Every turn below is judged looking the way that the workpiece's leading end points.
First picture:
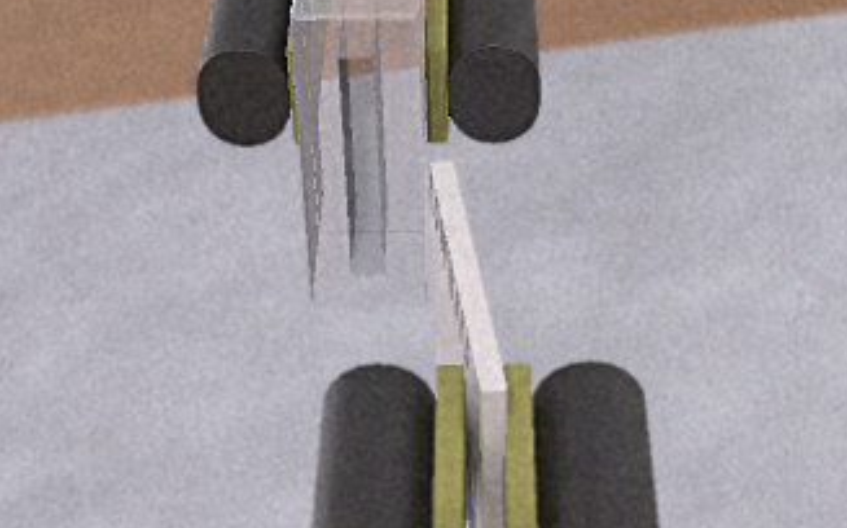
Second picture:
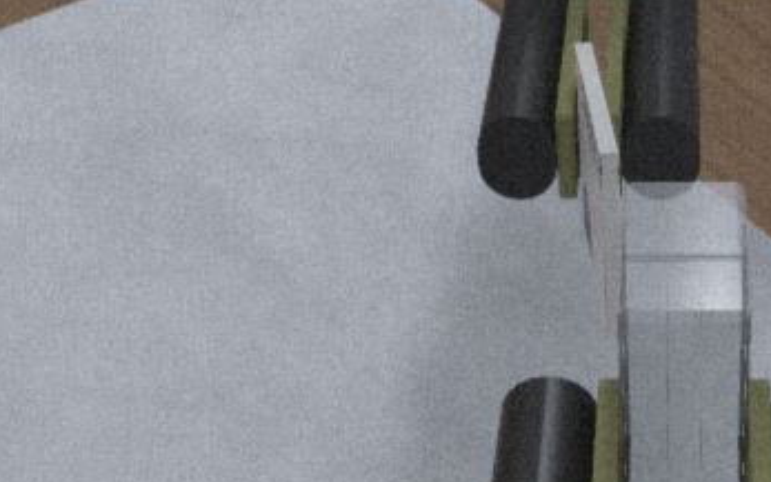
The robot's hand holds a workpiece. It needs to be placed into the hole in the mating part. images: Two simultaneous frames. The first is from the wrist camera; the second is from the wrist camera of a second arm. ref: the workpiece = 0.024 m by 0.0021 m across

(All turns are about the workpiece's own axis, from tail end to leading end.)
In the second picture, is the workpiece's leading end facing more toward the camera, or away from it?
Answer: Toward
